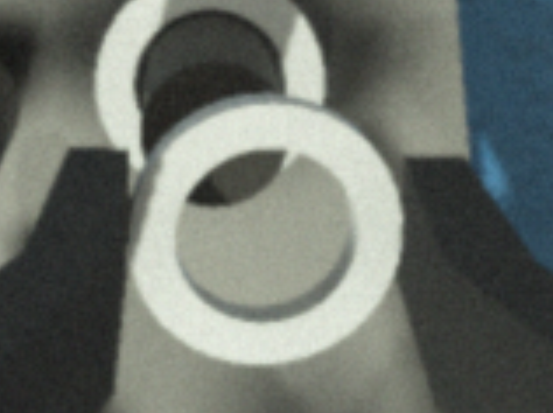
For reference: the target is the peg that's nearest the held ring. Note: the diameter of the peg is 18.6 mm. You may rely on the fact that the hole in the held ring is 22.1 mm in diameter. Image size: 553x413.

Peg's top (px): [214, 135]
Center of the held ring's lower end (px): [261, 222]
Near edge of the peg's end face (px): [204, 62]
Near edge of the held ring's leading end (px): [244, 94]
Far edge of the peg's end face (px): [224, 206]
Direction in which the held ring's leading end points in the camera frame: [-0.10, -0.24, 0.97]
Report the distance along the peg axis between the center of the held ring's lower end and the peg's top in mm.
Can't tell exactly when looking along the axis: probably 0 to 10 mm. A side view would settle it.
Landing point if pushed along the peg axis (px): [259, 213]
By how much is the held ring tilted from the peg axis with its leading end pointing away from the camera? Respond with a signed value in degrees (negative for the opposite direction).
-3
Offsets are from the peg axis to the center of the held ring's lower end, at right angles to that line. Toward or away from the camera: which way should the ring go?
Toward the camera
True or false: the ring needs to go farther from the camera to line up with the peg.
False
